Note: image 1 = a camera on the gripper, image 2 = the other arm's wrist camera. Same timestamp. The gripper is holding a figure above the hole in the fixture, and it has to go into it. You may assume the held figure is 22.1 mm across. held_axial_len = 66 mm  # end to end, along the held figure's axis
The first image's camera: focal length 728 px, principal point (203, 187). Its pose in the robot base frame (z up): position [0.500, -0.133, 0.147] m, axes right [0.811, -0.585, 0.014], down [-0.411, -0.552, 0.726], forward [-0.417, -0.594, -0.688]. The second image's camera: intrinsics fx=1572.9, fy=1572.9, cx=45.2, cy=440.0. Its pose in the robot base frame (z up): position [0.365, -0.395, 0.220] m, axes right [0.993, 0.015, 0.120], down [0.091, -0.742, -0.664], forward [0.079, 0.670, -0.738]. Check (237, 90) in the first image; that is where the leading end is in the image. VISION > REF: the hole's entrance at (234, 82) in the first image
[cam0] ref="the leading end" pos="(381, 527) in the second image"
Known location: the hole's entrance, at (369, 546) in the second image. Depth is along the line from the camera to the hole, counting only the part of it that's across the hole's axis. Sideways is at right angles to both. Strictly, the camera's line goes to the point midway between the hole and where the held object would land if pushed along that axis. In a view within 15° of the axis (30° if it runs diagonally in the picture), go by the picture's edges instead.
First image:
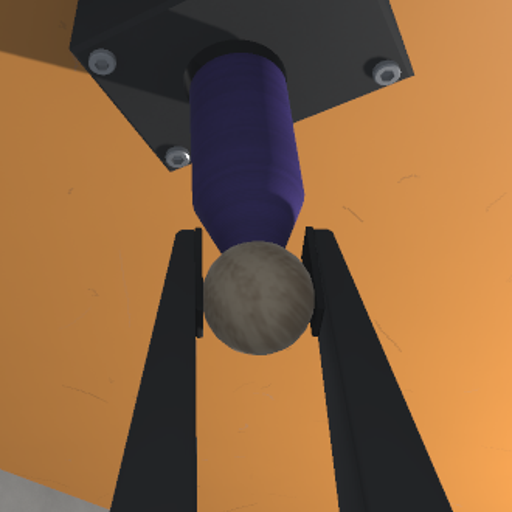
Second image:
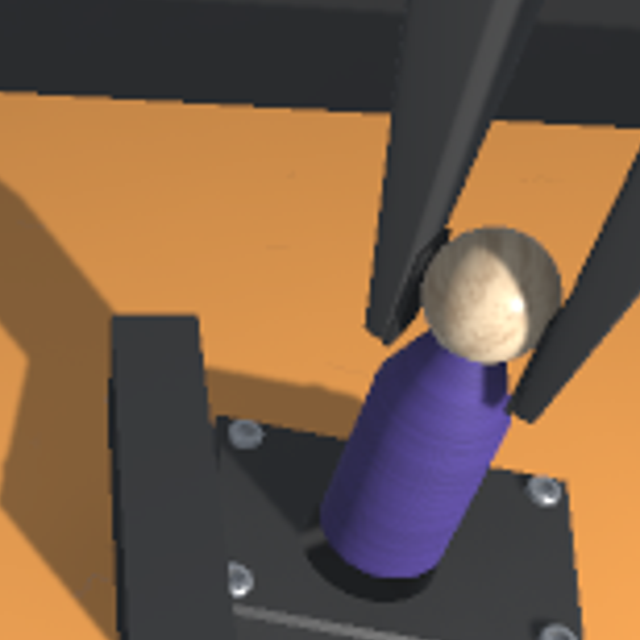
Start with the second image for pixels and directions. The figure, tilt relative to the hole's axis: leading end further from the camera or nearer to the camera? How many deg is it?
further, 1°
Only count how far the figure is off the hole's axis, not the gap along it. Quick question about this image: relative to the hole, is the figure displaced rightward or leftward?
It's displaced rightward.
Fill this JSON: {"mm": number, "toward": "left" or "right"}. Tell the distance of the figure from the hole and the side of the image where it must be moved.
{"mm": 0.6, "toward": "left"}
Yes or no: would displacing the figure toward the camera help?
Yes
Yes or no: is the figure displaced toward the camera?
No
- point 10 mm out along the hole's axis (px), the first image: (236, 110)
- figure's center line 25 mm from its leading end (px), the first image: (245, 169)
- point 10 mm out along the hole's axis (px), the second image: (385, 509)
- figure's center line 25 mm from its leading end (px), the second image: (426, 433)
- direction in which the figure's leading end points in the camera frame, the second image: [-0.12, 0.65, 0.75]
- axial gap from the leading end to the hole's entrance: 0.44 cm
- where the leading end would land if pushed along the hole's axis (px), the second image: (374, 543)
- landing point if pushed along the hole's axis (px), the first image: (236, 78)
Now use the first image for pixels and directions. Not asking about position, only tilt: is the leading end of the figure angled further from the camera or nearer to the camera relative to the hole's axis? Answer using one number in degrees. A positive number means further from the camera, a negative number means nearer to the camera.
-1
